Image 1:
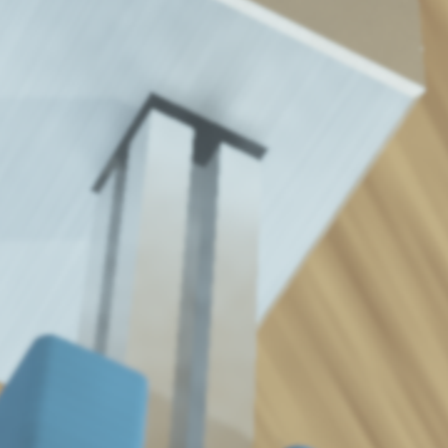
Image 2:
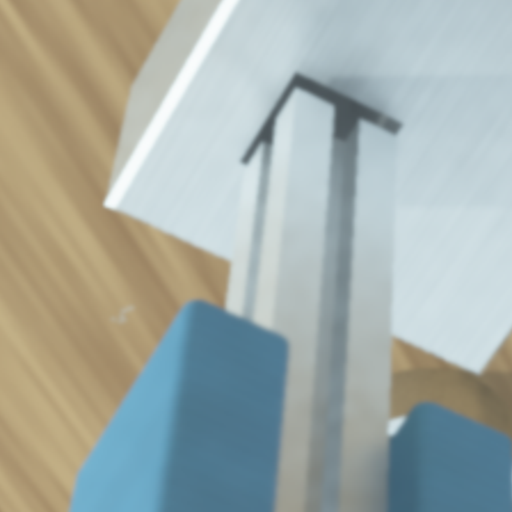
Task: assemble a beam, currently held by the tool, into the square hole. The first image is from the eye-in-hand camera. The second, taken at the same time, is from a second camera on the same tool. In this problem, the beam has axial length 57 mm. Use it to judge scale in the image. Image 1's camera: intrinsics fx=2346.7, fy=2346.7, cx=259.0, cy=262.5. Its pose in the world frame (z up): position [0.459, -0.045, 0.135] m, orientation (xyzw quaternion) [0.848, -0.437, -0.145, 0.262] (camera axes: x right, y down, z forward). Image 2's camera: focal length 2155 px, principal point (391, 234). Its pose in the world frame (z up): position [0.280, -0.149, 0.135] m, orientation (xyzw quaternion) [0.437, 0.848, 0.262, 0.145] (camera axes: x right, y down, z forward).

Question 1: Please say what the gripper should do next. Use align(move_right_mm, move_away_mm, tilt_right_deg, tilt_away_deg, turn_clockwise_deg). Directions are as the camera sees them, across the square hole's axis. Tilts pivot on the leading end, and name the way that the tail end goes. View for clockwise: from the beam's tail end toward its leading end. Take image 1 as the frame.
align(0.0, 0.0, 0, 0, 0)
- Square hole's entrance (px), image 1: (178, 169)
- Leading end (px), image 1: (177, 181)
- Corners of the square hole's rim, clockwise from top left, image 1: (150, 91), (269, 148), (205, 244), (89, 190)
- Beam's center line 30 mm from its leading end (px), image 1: (158, 411)
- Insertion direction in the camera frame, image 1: [0.02, -0.57, 0.82]
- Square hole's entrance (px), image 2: (321, 143)
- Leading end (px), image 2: (320, 154)
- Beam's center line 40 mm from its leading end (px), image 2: (295, 450)
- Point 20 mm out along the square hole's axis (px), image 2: (310, 275)
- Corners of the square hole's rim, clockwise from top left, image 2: (295, 70), (404, 123), (345, 212), (238, 162)
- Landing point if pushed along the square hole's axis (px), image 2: (321, 143)
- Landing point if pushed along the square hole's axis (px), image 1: (178, 169)
